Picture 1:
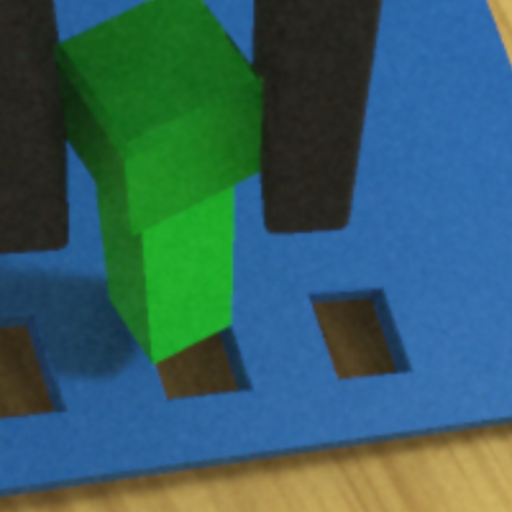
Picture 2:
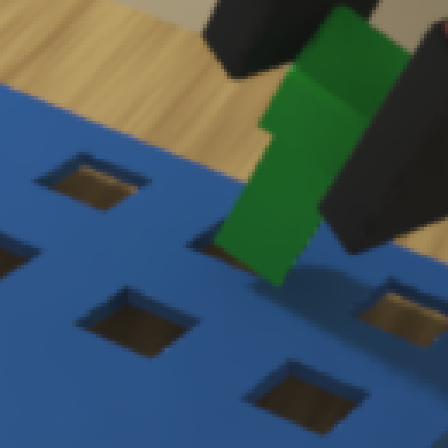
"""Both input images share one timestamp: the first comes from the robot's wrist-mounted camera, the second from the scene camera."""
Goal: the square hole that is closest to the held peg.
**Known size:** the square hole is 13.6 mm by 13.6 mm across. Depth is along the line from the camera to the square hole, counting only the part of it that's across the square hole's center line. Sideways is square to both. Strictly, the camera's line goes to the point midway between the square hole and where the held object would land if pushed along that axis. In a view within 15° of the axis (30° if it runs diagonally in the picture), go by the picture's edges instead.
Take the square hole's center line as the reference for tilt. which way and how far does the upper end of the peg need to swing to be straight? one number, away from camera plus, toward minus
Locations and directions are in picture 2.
+23°

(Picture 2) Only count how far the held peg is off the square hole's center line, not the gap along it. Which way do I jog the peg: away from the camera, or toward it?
away

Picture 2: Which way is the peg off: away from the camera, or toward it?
toward

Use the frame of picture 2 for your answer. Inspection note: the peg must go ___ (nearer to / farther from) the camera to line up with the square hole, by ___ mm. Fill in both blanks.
Farther from, 5.1 mm

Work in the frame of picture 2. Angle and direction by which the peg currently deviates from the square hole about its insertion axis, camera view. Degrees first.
9° counterclockwise

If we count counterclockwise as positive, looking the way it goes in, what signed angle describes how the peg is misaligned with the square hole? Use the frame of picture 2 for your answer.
9°

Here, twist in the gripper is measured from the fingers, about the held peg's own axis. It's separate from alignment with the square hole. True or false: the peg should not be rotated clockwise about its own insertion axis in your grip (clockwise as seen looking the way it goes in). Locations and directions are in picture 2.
False

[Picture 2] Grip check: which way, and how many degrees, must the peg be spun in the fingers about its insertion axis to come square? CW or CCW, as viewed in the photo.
CW 27°

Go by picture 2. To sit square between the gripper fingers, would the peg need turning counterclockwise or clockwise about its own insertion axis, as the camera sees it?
Clockwise

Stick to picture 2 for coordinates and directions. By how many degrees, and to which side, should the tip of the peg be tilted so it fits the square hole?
16° to the right

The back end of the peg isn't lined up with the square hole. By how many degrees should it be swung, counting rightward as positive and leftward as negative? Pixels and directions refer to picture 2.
-16°

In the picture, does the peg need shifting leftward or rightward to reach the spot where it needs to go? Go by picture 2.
It needs shifting leftward.

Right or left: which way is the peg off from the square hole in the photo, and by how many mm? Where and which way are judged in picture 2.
Right, 2.3 mm

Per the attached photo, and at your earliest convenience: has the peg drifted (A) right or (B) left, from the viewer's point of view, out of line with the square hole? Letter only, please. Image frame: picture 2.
A
